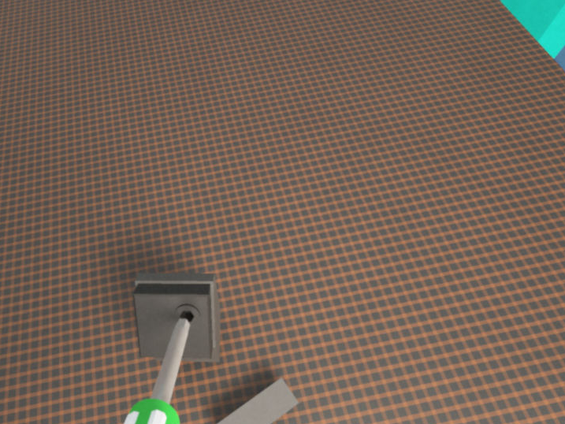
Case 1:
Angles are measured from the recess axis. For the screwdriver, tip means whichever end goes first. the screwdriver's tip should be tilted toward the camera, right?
yes

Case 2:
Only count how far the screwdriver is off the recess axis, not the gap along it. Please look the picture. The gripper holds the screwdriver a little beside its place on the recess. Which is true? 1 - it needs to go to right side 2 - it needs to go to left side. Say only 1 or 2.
1

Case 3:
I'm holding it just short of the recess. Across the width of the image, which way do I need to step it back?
To the right.

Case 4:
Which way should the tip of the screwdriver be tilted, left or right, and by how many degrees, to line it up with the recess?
Left, 2 degrees

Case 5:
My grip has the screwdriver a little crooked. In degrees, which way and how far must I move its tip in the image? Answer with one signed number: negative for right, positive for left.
2°

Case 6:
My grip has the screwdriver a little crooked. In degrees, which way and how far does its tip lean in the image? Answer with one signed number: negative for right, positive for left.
-2°
